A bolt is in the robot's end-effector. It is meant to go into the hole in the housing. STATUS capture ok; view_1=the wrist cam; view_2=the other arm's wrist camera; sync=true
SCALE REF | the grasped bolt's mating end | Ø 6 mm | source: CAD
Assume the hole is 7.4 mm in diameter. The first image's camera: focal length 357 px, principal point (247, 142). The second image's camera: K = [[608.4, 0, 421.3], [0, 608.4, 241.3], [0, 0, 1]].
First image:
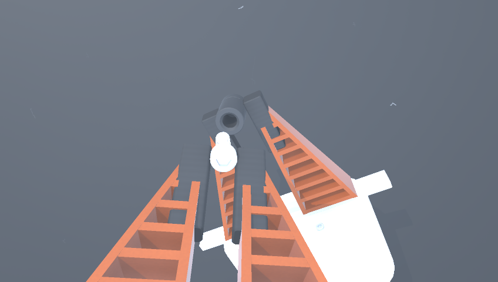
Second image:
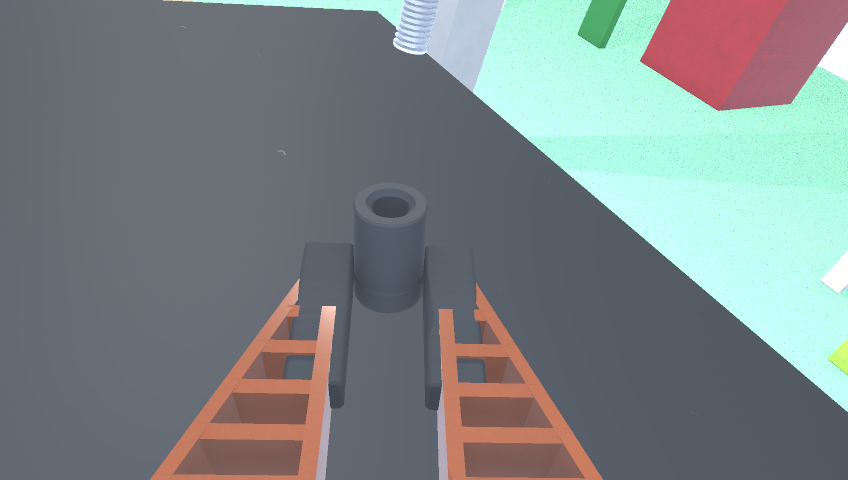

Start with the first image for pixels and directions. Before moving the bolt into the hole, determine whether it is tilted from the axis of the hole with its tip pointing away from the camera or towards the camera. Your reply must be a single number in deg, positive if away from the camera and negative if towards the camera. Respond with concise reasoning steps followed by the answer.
Tip at (222, 138)
20 mm back along its center line: (223, 153)
If it were straight, that would be at (215, 161)
The difference has a component of 9.4 px towards the camera
At about 2.42 px/mm, that's 9.4 / 2.42 = 3.9 mm
Its rear end leans asin(3.9 / 20) = 11° that way, so its tip points away from the camera
Final answer: 11
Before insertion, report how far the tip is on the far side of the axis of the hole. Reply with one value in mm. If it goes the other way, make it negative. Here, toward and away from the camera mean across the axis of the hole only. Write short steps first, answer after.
The first image: tip at (222, 138), hole at (229, 121)
The second image: tip at (409, 48), hole at (390, 202)
Let g be the gap along the axis, d the offset away from the first image's camera, and s the offset to the right in the first image
s ≈ -0.6 mm
In the first image it looks 7.5 mm out along the axis: 0.38 g + 0.92 d = 7.5
In the second image it looks 25.9 mm out along the axis: 0.81 g - 0.43 d - 0.4 s = 25.9
Solving: g = 29.5 mm, d = -4.0 mm
Final answer: -4.0
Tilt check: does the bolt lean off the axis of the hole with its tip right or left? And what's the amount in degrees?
left, 5°
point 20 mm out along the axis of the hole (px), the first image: (224, 138)
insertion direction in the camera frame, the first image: [0.07, -0.42, 0.91]
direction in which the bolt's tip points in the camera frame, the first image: [-0.08, -0.27, 0.96]
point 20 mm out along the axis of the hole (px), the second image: (393, 108)
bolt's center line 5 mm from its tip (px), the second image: (416, 18)
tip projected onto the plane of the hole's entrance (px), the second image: (403, 192)
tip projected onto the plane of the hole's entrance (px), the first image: (230, 114)
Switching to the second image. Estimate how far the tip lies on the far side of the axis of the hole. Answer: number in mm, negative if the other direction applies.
3.5
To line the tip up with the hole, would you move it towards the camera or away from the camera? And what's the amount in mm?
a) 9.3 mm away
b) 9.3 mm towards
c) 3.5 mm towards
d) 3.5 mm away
c
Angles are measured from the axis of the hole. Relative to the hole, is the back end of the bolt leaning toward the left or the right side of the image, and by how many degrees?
Toward the right side, 11 degrees
